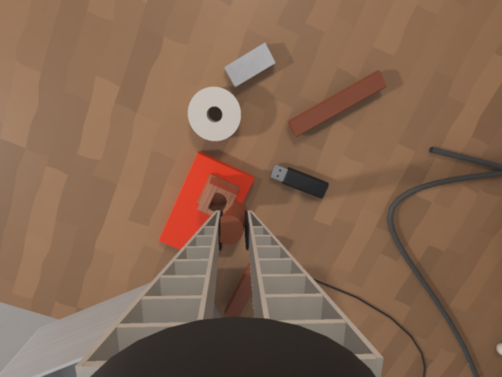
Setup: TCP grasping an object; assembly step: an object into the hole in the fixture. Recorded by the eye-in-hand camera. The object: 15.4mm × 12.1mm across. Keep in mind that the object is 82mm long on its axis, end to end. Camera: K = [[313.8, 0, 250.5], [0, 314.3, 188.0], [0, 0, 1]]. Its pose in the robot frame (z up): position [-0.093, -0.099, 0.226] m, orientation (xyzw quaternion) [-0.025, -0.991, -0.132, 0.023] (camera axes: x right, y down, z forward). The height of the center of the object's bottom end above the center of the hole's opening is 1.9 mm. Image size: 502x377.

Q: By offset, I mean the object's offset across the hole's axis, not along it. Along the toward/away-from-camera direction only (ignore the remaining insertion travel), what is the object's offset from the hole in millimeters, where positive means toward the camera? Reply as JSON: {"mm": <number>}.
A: {"mm": -6}
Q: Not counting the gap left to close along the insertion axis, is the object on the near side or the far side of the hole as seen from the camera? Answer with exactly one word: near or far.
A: far
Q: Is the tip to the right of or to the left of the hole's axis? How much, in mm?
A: Right, 17 mm
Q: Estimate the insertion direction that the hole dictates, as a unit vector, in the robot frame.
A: [0.00, 0.00, -1.00]
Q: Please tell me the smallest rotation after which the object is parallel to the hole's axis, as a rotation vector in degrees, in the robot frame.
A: [-13, -3, 0]
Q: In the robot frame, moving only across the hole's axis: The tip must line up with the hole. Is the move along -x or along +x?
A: +x
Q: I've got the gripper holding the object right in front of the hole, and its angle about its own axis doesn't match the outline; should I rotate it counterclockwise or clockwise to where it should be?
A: Rotate it 25° clockwise.
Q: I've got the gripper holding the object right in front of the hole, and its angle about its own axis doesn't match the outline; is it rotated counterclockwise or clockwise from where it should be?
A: It's rotated 25° counterclockwise from where it should be.
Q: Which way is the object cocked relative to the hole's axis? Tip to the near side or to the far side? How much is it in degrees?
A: Far side, 13°
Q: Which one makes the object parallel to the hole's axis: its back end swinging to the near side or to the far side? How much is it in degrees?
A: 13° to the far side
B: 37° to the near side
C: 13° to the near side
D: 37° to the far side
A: A
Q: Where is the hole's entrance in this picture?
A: [217, 202]
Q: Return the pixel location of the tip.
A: [238, 212]
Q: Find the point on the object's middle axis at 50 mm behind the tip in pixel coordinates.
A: [233, 221]
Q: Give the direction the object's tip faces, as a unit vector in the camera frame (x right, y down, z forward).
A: [0.02, -0.04, 1.00]
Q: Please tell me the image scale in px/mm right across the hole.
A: 1.3
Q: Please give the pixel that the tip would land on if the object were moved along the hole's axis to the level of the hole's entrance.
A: [238, 211]
